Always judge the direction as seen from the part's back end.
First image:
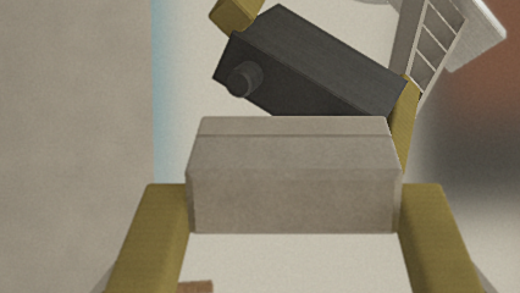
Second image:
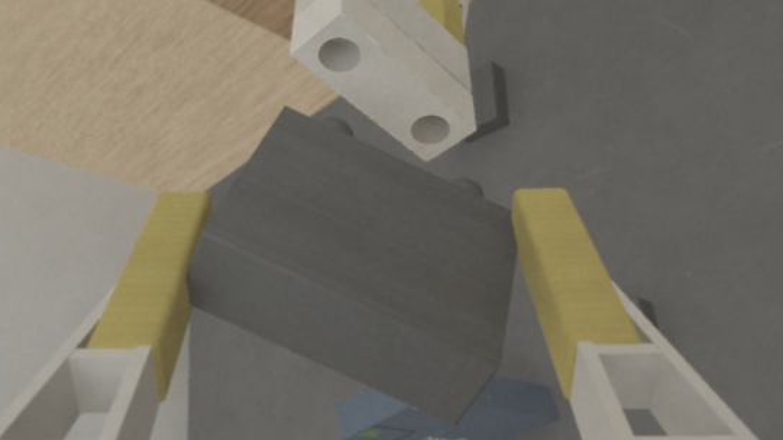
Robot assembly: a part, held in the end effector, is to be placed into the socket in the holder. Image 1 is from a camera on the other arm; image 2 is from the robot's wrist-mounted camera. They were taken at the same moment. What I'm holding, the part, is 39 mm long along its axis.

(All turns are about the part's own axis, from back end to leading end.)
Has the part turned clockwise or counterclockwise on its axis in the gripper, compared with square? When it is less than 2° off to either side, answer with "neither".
Clockwise

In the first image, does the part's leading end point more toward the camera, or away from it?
Toward
